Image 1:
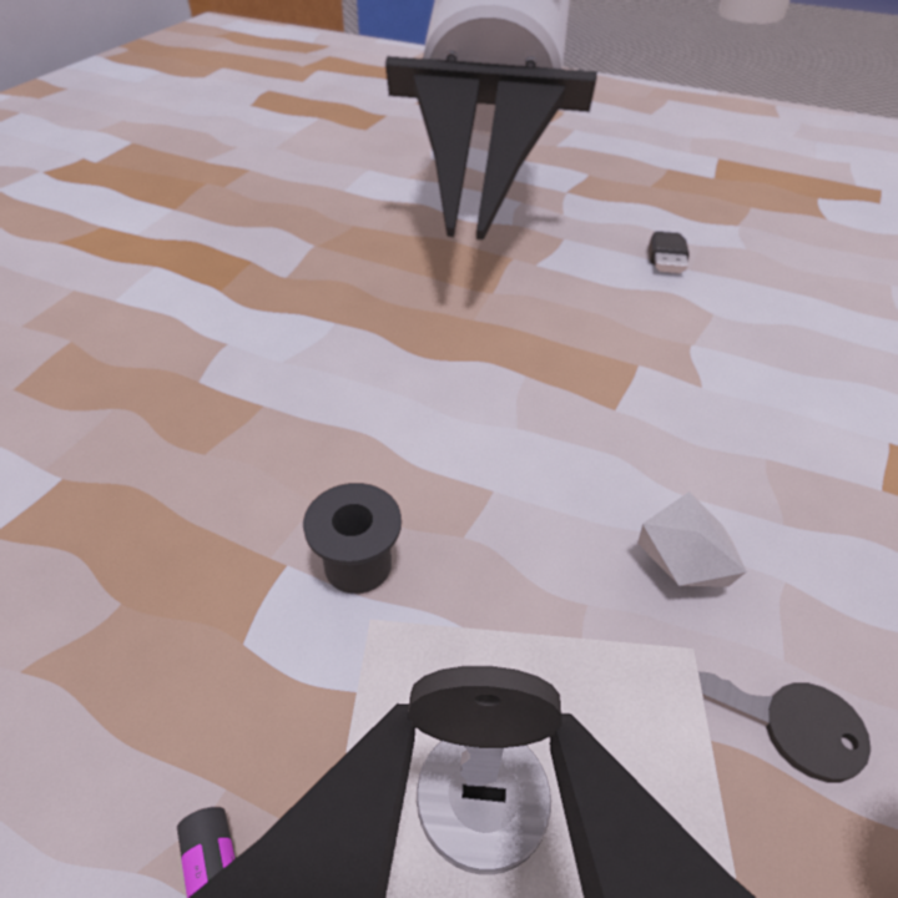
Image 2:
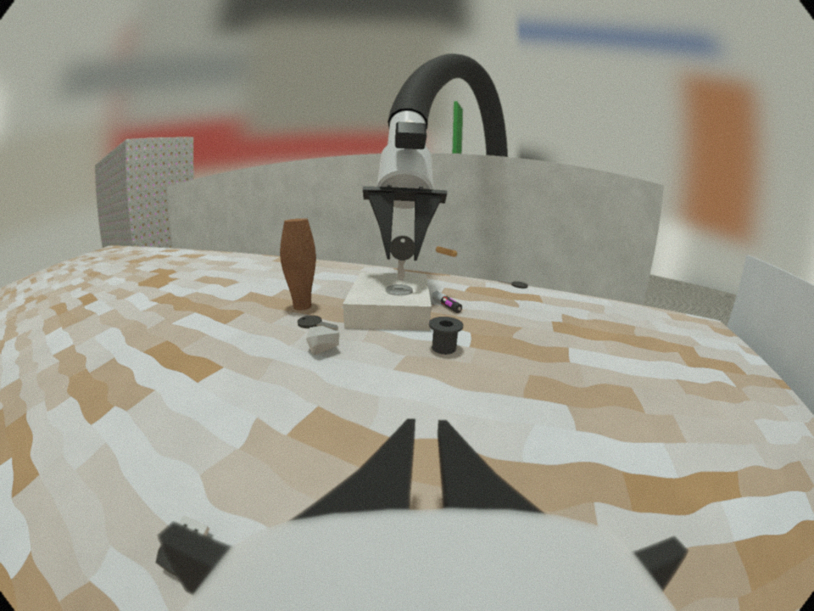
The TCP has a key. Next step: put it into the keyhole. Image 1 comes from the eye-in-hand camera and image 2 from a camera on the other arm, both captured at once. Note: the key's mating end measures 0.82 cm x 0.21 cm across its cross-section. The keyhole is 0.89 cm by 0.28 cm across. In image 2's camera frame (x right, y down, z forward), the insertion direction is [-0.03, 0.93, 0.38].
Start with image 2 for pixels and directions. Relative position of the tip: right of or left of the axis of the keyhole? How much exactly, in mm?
Right, 2.5 mm
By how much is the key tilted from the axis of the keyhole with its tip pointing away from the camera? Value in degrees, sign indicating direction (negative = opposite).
0
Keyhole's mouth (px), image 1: x=484, y=793
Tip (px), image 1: x=473, y=779
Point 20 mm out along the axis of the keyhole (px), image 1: x=491, y=757
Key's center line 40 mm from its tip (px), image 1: x=487, y=689
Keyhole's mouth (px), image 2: x=399, y=288
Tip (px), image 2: x=401, y=281
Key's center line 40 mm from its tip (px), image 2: x=402, y=240
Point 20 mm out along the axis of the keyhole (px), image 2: x=399, y=268
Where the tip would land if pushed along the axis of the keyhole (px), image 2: x=401, y=288
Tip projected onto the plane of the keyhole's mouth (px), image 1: x=471, y=792
